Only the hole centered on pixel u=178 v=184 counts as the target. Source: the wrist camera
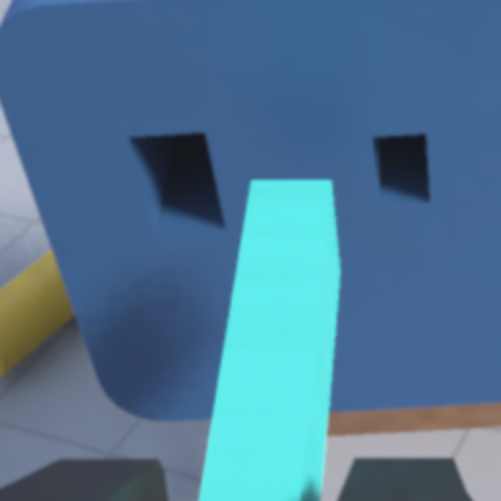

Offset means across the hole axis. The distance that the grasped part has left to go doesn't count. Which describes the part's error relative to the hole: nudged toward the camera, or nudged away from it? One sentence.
It's nudged toward the camera.
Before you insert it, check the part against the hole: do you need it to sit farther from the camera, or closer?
Farther
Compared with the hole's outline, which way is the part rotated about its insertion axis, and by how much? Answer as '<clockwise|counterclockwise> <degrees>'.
clockwise 2.1
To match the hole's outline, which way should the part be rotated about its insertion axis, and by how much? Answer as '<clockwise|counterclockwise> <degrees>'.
counterclockwise 2.1
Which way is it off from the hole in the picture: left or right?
Right
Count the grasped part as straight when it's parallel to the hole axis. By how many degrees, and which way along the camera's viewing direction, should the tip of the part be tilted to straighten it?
4.9° away from the camera
